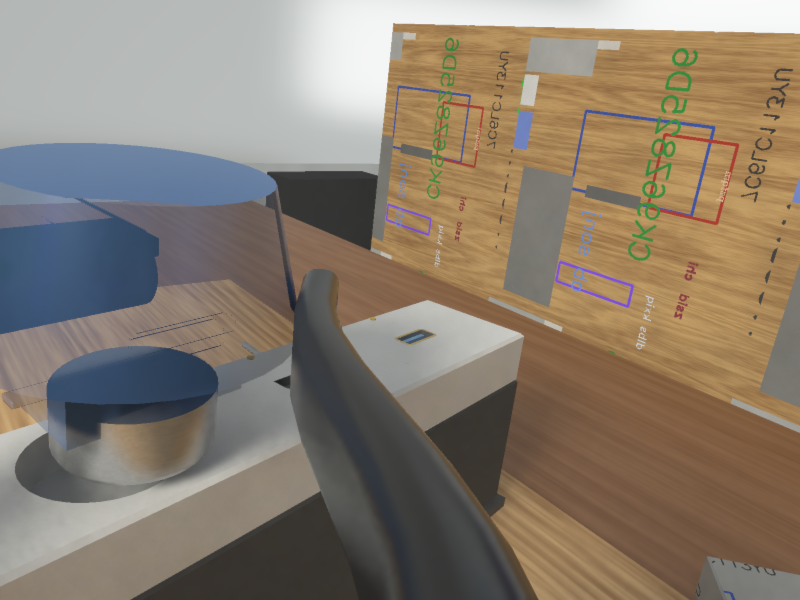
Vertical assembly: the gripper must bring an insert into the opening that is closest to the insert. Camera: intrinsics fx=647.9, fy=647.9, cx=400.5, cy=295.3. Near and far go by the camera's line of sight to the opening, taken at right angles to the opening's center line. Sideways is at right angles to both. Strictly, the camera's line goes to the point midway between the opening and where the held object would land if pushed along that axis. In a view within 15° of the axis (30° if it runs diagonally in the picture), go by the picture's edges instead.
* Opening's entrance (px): (104, 454)
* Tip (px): (135, 439)
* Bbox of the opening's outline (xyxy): [14, 415, 185, 502]
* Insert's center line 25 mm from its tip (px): (137, 319)
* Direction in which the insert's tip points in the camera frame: [-0.15, 0.93, 0.35]
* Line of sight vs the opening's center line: 58.0°
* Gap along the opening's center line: 3.4 mm
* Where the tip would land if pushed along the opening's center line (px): (136, 454)

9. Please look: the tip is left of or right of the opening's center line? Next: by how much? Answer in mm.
5.5 mm right

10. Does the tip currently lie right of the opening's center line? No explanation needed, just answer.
Yes

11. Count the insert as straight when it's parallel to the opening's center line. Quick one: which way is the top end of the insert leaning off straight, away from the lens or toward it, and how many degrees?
Toward the lens, 2.7°

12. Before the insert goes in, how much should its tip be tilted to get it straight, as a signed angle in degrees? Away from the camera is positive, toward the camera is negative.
-2.7°

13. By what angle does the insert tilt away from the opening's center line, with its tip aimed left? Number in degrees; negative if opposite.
1.4

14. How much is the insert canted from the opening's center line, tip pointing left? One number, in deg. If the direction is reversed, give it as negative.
1.4
